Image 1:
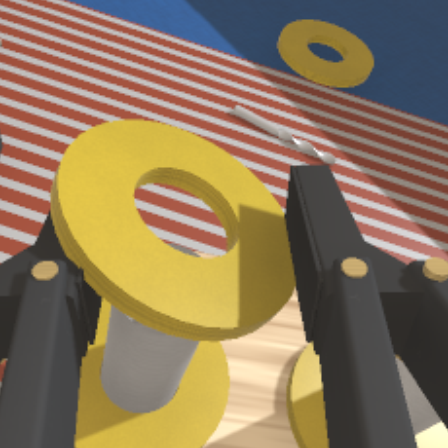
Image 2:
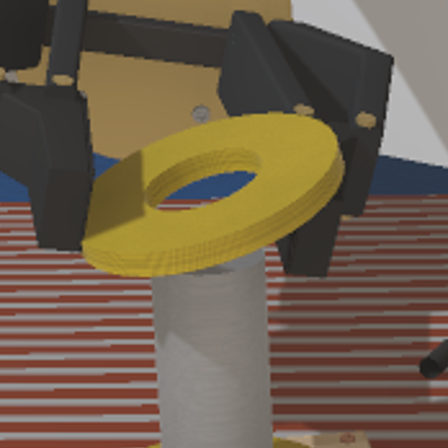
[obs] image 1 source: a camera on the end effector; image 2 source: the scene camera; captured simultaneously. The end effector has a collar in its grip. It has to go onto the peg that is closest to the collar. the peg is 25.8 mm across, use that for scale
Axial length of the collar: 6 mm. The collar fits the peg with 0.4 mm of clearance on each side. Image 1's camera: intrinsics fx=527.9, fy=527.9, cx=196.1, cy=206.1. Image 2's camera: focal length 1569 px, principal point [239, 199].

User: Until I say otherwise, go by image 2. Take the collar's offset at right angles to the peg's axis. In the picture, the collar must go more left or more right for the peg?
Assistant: More left
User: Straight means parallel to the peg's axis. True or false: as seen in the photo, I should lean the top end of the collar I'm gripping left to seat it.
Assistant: False
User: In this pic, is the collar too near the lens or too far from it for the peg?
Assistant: Too near
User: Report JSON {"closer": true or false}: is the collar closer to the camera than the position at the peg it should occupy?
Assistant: {"closer": true}
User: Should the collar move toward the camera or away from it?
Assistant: away
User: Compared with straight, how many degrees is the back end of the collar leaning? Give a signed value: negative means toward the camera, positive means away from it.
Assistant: -9.0°
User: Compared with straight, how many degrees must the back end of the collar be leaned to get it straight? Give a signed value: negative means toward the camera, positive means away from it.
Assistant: +9.0°
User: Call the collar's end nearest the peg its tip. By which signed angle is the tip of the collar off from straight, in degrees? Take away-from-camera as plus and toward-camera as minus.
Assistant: +9.0°
